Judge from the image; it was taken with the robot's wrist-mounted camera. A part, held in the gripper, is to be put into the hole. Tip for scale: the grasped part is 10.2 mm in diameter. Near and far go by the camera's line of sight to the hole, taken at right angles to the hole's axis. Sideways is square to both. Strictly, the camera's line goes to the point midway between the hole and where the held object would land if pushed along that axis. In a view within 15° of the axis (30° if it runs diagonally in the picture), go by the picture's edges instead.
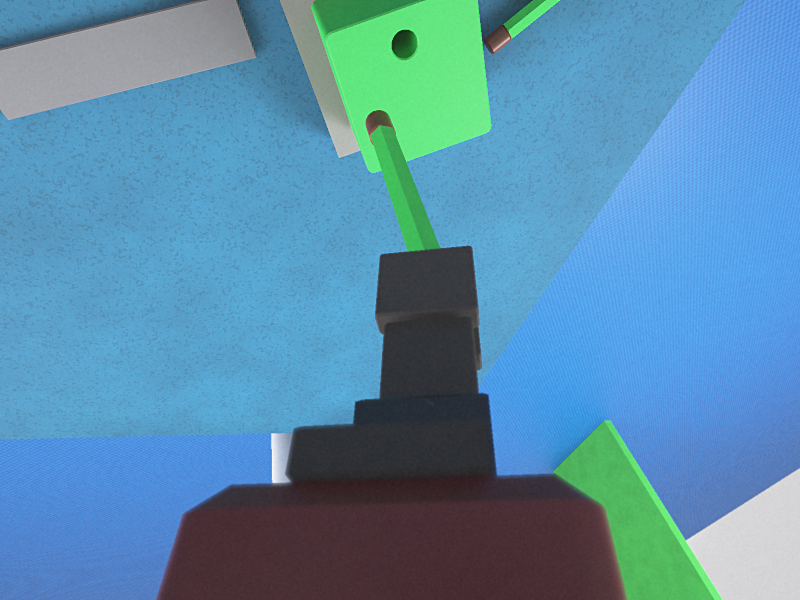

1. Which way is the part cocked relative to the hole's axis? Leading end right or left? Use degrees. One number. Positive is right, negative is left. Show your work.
Leading end at (377, 121)
50 mm back along its center line: (402, 192)
If it were straight, that would be at (409, 188)
The difference has a component of 8.0 px left
At about 3.1 px/mm, that's 8.0 / 3.1 = 2.6 mm
Its tail end leans asin(2.6 / 50) = 3° that way, so its leading end points right
Answer: 3
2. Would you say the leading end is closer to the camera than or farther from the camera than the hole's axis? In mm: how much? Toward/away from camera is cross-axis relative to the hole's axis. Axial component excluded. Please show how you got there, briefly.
Leading end at (377, 121), hole at (404, 44)
Gap along the axis ≈ 30.8 mm
Pushed straight in, it lands at (362, 90)
Its miss has a component of 12.8 px farther from the camera
Scale that way ≈ 2.33 px/mm
Offset = 12.8 / 2.33 = 5.5 mm
Answer: Farther, 5.5 mm
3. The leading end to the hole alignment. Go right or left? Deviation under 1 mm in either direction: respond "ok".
Right
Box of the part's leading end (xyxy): [367, 111, 387, 131]
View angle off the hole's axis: 22°
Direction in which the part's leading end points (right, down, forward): [-0.20, -0.71, 0.68]
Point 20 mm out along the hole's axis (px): (417, 61)
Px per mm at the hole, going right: 2.5
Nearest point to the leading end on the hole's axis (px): (425, 71)
